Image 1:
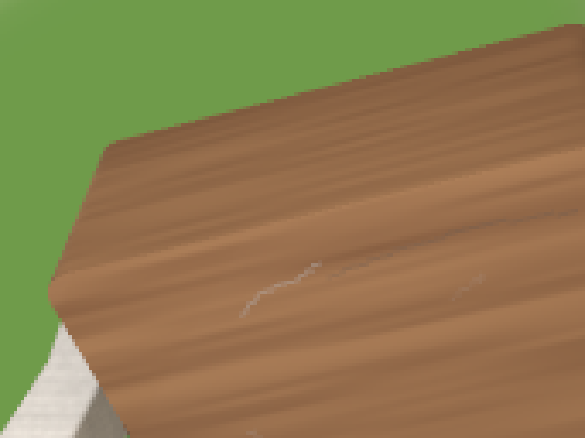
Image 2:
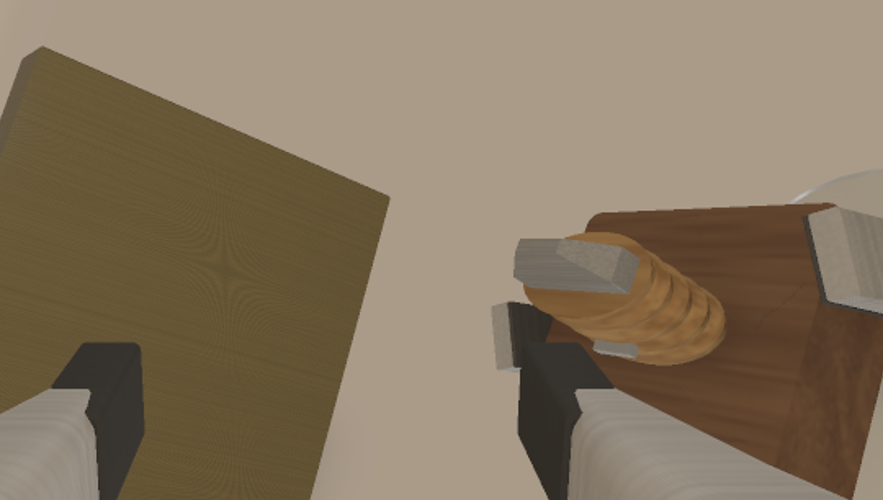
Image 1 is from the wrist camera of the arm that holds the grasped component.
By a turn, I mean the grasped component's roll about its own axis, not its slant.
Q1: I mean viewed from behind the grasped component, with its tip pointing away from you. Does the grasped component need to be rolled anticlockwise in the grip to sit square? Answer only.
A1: No

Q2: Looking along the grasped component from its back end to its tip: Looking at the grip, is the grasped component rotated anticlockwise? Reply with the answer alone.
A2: Yes
